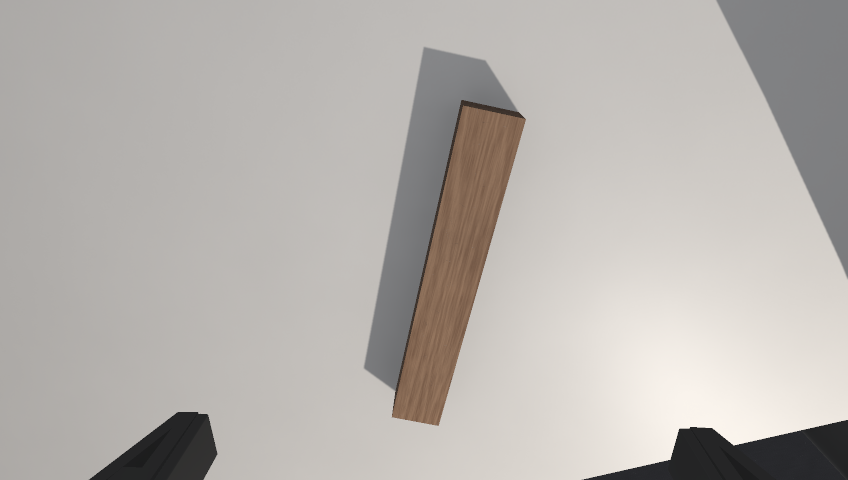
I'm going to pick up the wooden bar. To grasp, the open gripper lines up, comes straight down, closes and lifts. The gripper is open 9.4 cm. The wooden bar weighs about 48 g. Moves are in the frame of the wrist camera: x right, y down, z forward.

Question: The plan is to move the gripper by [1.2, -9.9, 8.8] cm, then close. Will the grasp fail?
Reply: Yes
